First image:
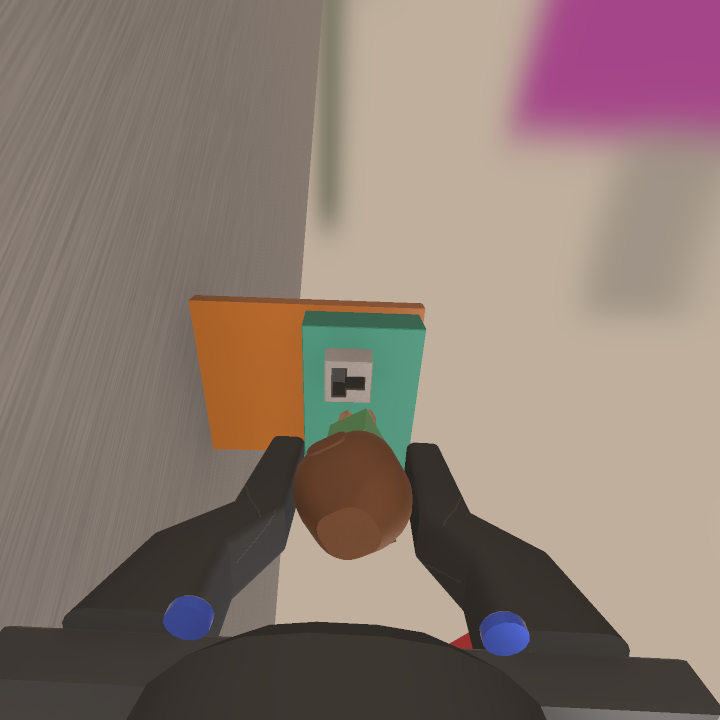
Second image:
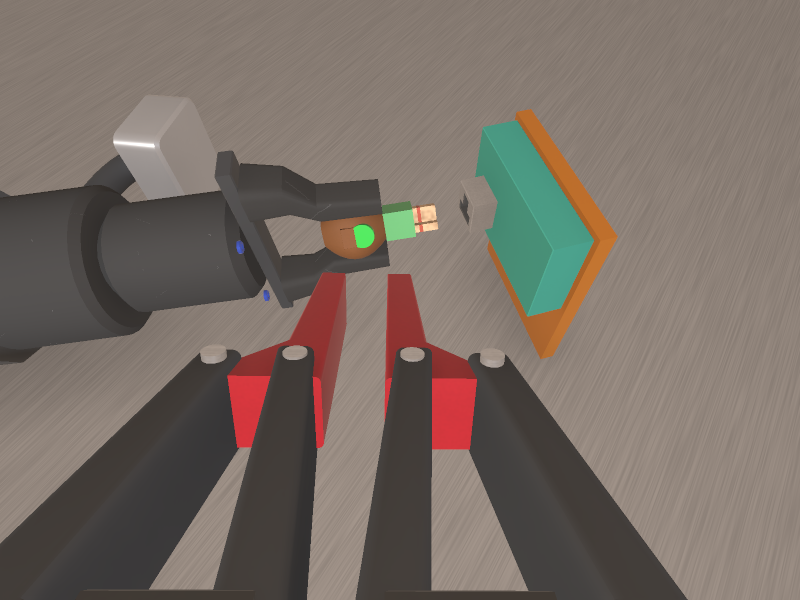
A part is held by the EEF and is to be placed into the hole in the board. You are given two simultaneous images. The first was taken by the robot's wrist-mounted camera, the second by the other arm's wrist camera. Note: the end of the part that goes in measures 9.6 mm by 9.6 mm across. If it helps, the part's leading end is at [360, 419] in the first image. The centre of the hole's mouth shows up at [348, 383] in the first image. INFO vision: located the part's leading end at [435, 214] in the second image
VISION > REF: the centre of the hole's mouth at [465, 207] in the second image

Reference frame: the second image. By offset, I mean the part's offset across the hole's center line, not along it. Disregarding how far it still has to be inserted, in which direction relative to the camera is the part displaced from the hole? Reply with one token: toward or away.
toward

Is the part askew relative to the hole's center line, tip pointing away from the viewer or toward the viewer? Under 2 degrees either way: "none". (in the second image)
Toward

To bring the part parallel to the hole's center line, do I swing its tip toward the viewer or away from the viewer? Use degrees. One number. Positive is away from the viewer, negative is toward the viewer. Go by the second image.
9.6
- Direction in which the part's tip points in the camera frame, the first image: [0.04, -0.31, 0.95]
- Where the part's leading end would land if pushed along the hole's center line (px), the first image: [358, 393]

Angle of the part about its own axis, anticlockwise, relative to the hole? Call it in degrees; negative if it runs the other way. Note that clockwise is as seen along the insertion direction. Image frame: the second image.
31.0
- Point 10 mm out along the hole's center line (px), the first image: [348, 399]
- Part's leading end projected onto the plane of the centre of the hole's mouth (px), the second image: [469, 207]
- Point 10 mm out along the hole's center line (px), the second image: [443, 211]
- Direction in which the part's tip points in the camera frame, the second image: [0.99, -0.15, -0.02]
